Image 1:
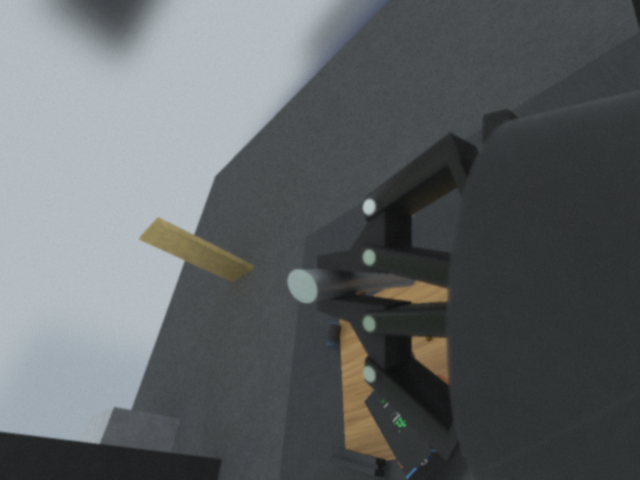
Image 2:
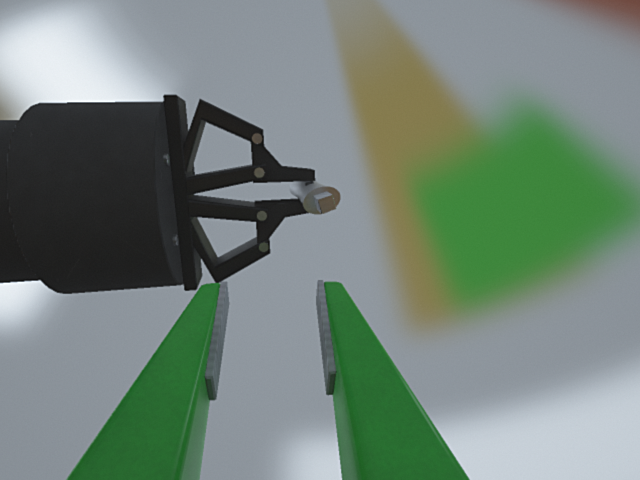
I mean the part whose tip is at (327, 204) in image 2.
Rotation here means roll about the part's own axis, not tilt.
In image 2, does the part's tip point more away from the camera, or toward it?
toward
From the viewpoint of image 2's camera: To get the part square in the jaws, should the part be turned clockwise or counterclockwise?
clockwise
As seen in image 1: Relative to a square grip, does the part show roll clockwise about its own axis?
yes
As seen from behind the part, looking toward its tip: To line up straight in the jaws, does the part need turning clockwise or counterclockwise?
counterclockwise
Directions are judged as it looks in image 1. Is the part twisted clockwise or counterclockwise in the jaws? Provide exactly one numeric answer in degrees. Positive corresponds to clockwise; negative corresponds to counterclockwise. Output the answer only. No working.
16
